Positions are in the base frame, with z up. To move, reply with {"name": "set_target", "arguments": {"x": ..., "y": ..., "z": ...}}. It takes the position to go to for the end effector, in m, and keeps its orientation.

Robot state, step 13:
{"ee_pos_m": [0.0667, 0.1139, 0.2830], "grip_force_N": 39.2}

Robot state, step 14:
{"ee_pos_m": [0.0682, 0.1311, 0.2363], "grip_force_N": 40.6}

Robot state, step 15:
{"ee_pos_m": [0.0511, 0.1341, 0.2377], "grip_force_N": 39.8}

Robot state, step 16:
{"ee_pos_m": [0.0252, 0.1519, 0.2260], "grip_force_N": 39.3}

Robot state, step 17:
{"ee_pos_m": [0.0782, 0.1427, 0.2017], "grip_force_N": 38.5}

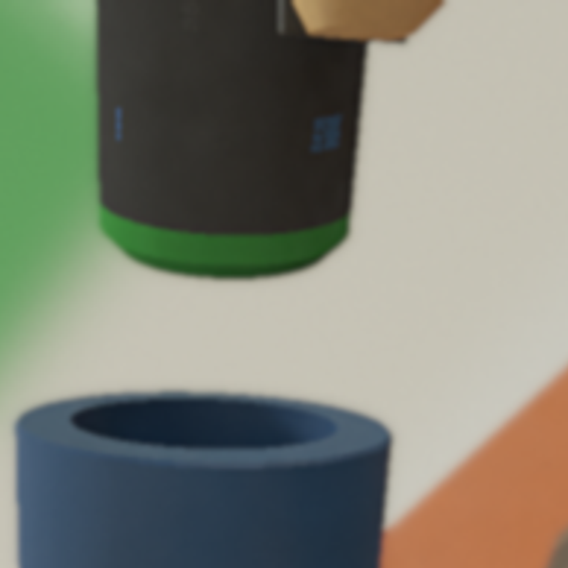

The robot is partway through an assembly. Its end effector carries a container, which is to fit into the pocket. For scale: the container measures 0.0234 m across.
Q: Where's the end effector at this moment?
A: [0.0782, 0.1427, 0.2017]

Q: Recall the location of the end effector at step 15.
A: [0.0511, 0.1341, 0.2377]

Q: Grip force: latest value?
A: 38.5 N
